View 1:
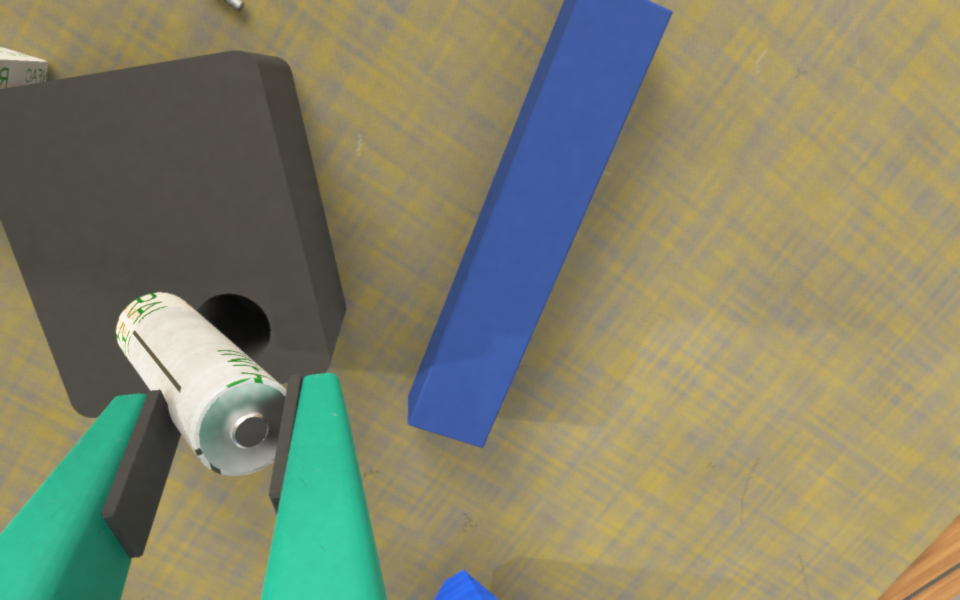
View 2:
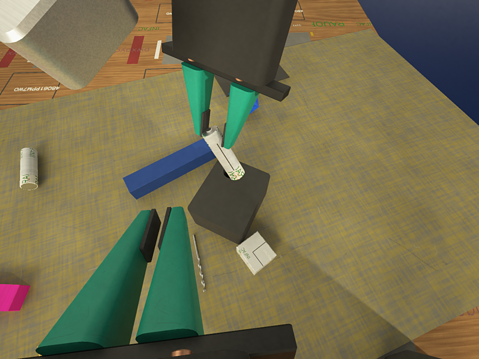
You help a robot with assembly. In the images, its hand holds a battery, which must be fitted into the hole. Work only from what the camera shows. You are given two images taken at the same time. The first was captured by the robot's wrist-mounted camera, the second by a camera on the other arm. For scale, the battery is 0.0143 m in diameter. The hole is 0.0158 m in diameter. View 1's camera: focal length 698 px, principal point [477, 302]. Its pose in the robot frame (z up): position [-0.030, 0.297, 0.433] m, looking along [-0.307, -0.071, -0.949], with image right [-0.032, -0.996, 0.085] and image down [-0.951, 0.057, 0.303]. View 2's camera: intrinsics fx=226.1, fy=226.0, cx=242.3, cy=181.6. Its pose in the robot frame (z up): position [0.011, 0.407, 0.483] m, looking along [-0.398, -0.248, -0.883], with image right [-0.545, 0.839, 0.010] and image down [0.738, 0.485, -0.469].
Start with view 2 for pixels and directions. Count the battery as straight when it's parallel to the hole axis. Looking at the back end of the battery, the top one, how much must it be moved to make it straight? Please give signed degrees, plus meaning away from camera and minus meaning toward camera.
-20.9°
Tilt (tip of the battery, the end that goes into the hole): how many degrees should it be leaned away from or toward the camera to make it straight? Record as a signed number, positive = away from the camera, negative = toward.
20.9°
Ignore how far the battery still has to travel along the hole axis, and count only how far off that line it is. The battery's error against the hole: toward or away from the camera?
Toward
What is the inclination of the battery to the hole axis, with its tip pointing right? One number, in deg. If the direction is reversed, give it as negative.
24.5
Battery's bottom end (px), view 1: [157, 328]
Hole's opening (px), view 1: [231, 329]
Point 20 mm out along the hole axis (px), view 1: [204, 367]
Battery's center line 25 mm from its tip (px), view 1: [194, 370]
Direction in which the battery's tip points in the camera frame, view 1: [-0.60, -0.24, 0.76]
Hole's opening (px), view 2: [231, 171]
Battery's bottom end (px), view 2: [237, 174]
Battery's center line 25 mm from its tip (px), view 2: [224, 154]
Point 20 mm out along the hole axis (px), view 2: [230, 159]
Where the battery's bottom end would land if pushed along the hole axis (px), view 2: [237, 180]
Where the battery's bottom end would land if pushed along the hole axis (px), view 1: [174, 311]
